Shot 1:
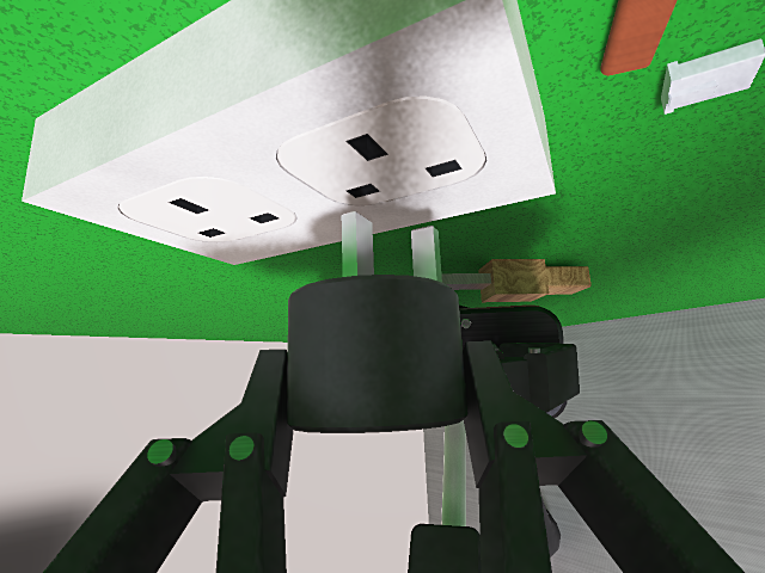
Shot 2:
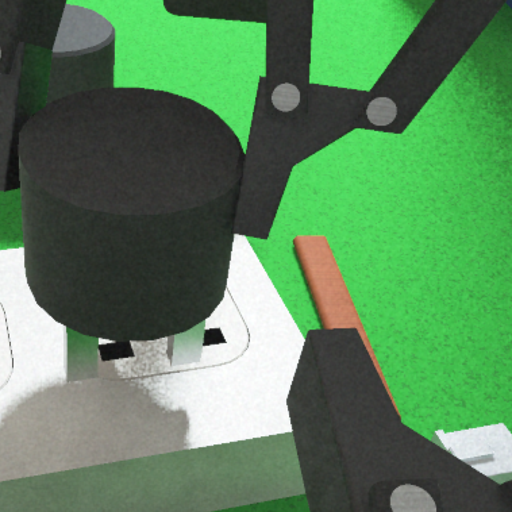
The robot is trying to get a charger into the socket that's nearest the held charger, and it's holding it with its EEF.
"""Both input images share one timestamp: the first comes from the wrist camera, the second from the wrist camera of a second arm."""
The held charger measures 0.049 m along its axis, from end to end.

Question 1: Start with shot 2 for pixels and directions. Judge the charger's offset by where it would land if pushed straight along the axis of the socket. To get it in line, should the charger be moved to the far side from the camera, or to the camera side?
To the far side from the camera, 15.7 mm.

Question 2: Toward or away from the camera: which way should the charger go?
Away from the camera

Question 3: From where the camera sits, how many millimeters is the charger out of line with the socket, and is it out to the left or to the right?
6.5 mm, to the left

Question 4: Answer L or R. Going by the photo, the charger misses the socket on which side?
L

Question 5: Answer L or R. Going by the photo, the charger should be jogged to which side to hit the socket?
R
